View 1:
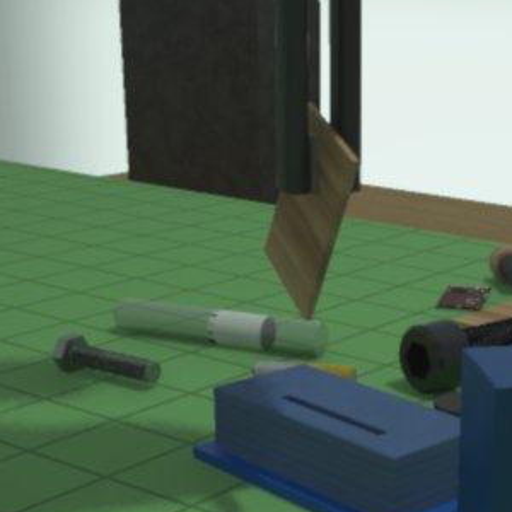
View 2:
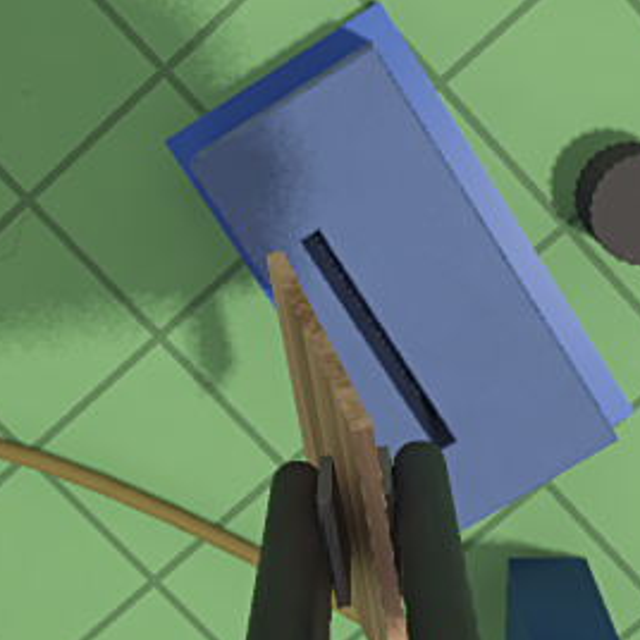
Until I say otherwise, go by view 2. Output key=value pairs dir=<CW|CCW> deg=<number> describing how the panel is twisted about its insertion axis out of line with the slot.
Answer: dir=CW deg=22
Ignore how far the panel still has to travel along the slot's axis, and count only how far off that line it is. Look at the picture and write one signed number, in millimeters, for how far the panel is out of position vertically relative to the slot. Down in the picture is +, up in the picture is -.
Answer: -5 mm
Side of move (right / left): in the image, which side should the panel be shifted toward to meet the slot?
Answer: Right
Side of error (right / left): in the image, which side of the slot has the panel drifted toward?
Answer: Left
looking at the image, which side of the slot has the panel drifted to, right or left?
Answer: left
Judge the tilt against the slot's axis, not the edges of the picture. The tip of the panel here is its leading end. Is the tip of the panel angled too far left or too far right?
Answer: Too far left
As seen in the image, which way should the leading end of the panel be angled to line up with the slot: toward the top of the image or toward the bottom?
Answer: bottom
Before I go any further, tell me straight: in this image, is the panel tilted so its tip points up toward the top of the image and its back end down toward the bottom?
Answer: Yes
